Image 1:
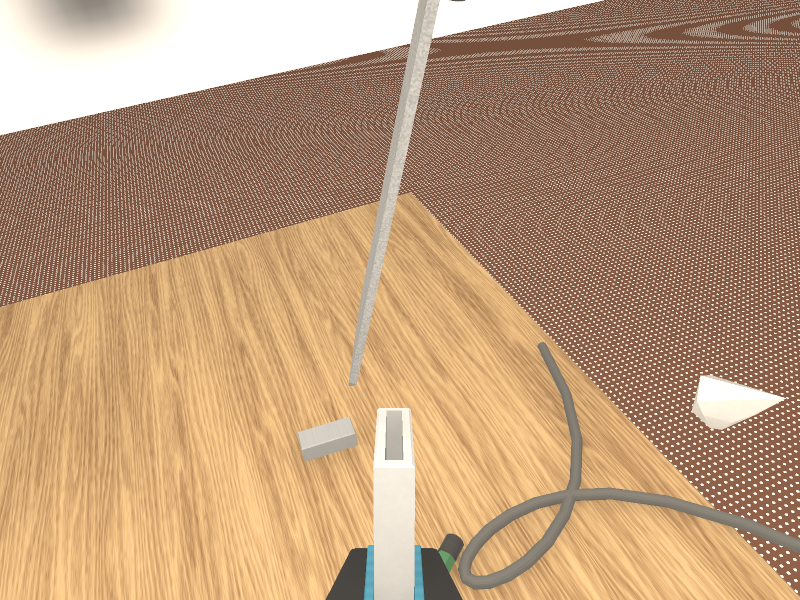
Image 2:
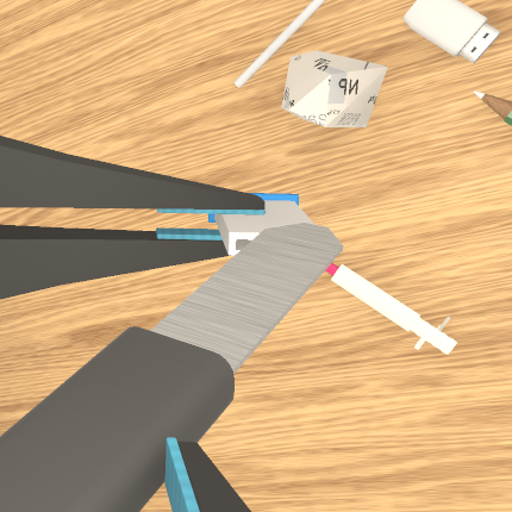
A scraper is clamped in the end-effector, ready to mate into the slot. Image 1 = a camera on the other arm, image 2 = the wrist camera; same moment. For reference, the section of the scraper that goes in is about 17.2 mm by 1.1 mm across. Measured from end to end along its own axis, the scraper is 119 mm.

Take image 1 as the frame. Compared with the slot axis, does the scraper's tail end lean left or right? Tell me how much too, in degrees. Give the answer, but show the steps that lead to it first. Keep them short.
Tip at [351, 373]
50 mm back along its center line: [410, 84]
If it were straight, that would be at [346, 49]
The difference has a component of 61.0 px right
At about 7.76 px/mm, that's 61.0 / 7.76 = 7.9 mm
Its tail end leans asin(7.9 / 50) = 9° that way, so its tip points left
Answer: 9° right
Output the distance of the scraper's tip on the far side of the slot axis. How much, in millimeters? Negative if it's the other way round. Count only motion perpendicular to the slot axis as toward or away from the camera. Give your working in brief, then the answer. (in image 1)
Image 1: tip at [351, 373], slot at [394, 433]
Image 2: tip at [316, 225], slot at [276, 245]
Let g be the gap along the axis, d the offset away from image 1's camera, and s the offset to the right in image 1
s ≈ -6.7 mm
In image 1 it looks 9.6 mm out along the axis: 0.92 g + 0.4 d + 0.01 s = 9.6
In image 2 it looks 9.8 mm across the axis (right is positive): 0.86 d - 0.51 s = 9.8
Solving: g = 7.3 mm, d = 7.4 mm
Answer: 7.4
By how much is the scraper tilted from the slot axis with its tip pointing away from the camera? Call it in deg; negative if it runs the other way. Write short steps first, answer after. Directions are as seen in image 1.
If it were straight, the scraper would be seen about 72° from end-on
It's seen about 40° from end-on
Its tail end leans 72 - 40 = 32° toward the camera, so its tip points away from the camera
Answer: 32
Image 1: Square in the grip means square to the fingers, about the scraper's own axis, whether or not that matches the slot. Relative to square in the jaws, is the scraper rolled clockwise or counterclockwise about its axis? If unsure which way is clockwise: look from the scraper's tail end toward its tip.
counterclockwise
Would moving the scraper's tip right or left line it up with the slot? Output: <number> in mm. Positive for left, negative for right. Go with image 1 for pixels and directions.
-6.7
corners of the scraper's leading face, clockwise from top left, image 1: [351, 361], [354, 361], [351, 386], [348, 385]
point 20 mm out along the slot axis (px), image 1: [394, 307]
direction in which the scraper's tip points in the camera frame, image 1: [-0.18, 0.71, 0.68]
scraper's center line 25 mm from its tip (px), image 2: [271, 270]
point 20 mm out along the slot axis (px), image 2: [292, 271]
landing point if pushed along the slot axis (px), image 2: [309, 218]
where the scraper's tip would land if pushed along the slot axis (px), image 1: [352, 415]
